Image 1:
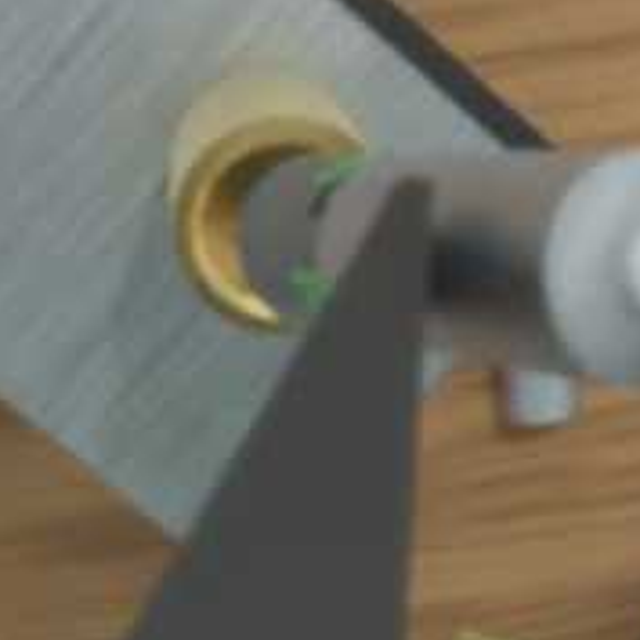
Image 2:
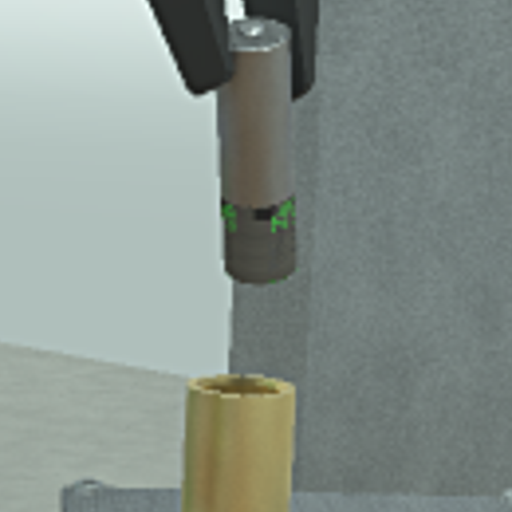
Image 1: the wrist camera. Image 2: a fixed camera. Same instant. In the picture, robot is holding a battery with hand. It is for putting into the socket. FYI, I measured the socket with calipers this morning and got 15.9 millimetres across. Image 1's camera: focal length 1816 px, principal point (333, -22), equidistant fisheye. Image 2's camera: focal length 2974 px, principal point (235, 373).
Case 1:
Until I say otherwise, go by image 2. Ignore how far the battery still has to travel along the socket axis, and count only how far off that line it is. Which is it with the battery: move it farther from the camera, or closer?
Move it farther from the camera, 3.4 mm.
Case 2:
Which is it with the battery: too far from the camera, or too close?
Too close to the camera, 3.4 mm.
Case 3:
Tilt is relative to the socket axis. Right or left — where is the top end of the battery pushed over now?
It is pushed over to the left.
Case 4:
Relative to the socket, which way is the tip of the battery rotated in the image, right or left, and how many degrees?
Right, 5 degrees
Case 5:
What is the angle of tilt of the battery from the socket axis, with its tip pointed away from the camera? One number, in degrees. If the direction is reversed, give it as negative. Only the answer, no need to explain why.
20
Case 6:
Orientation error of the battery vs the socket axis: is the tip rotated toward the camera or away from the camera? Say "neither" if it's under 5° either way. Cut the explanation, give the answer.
away
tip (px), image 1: (315, 240)
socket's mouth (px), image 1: (284, 227)
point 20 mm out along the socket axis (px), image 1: (301, 278)
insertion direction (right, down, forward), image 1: [-0.10, -0.09, 0.99]
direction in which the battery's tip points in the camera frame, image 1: [-0.40, 0.09, 0.91]
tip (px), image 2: (260, 268)
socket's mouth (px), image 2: (241, 385)
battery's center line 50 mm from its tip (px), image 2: (251, 32)
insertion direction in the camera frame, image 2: [-0.05, 0.98, 0.19]
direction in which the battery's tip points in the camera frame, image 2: [0.04, 0.85, 0.52]
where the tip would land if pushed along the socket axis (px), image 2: (254, 389)
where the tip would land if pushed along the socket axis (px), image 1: (292, 183)
